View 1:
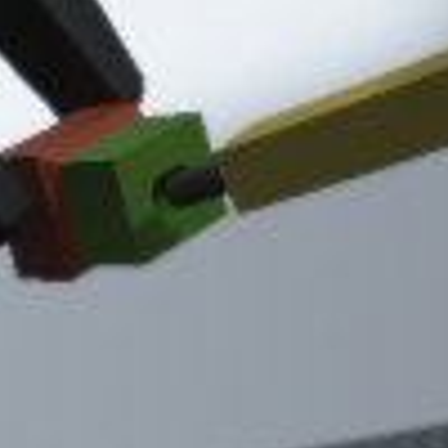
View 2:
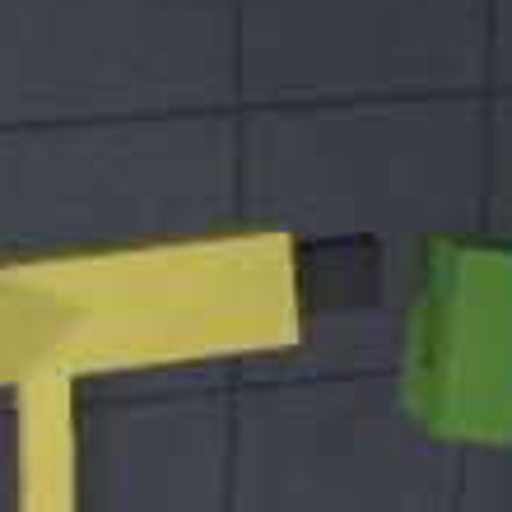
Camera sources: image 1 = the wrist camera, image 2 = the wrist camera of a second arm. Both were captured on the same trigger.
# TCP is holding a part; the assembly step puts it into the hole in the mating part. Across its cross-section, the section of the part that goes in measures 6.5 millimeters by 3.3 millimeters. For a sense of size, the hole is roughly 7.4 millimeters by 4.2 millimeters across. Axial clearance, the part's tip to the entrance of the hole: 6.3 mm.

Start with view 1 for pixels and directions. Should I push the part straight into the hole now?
Not yet. Tilt the part's tail end 12° down in the image and 7° toward the camera, pivoting on its tip. Shift the part 5.1 mm away from the camera. Then slide it straight in.
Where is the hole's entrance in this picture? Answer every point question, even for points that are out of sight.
(173, 187)
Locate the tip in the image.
(180, 190)
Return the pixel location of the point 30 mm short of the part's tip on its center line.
(398, 115)
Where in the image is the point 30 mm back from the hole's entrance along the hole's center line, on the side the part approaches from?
(368, 179)
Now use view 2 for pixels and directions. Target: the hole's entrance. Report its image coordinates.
(430, 329)
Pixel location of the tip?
(375, 269)
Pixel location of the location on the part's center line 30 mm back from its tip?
(55, 312)
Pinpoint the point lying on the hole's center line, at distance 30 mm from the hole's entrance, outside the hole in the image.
(111, 298)
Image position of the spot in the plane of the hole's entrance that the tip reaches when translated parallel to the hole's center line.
(441, 276)
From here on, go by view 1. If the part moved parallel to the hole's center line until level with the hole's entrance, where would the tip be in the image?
(142, 191)
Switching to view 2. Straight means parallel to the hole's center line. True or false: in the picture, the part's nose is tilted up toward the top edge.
True
